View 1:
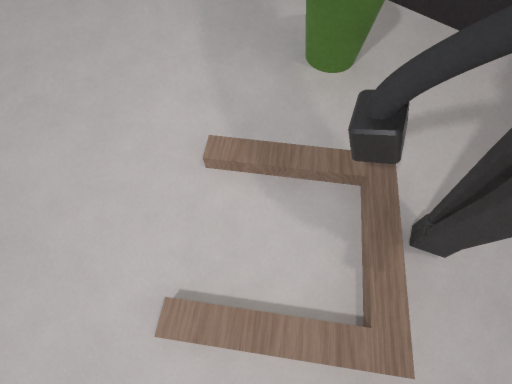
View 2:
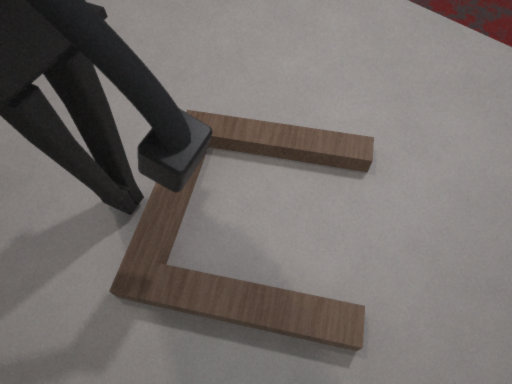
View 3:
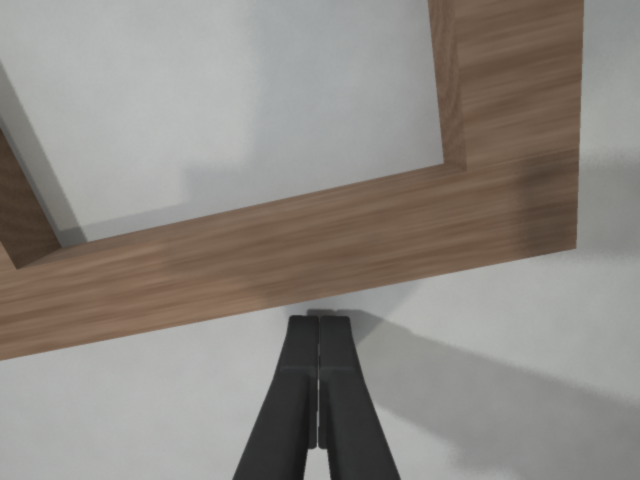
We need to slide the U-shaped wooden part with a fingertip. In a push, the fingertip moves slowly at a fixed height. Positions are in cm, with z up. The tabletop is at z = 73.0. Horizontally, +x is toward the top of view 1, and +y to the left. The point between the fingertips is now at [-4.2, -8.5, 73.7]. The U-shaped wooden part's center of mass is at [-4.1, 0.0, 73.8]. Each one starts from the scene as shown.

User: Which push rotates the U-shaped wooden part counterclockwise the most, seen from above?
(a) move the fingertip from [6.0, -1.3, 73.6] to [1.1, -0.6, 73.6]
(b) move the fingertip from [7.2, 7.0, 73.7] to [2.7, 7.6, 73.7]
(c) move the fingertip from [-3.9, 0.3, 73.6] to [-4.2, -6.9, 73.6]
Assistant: (b)

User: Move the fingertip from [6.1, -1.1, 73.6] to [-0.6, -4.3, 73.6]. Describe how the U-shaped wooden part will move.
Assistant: It slides, and turns clockwise by about 20° (seen from above).

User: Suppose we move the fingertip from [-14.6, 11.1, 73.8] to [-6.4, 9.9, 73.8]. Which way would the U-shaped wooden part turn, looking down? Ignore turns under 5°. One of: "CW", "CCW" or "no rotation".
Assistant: CW

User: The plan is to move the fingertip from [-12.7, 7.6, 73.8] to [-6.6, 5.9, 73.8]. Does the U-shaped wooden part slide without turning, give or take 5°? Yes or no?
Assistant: No

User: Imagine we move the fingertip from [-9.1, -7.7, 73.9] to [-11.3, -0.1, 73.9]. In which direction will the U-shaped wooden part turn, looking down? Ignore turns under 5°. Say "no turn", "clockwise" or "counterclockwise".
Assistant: clockwise

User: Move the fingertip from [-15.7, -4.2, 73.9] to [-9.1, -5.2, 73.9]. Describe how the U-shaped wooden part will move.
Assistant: It slides, and turns counterclockwise by about 10° (seen from above).
